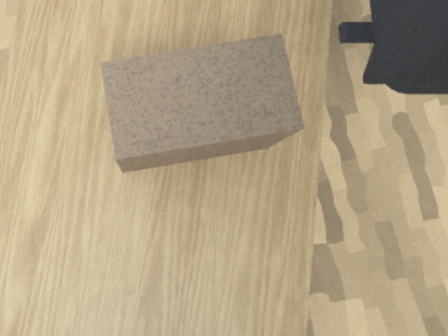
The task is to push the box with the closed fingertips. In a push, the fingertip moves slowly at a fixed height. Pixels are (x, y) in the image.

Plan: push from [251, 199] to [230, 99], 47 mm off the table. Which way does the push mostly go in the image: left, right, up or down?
up

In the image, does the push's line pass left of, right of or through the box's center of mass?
Right of it

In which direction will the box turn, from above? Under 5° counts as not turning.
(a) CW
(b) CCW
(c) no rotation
b
